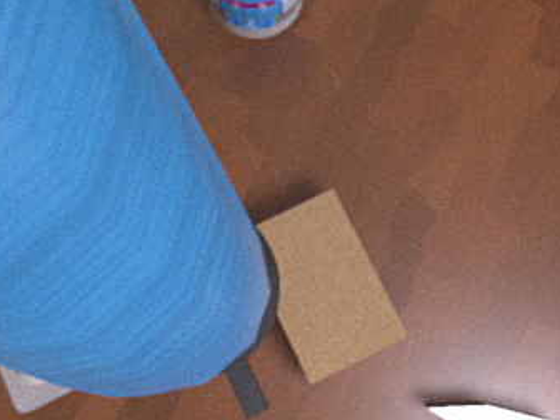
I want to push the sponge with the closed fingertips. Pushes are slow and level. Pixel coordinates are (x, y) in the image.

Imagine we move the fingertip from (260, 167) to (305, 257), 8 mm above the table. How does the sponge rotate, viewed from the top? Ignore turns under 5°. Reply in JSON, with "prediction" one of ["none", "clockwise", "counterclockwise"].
{"prediction": "none"}
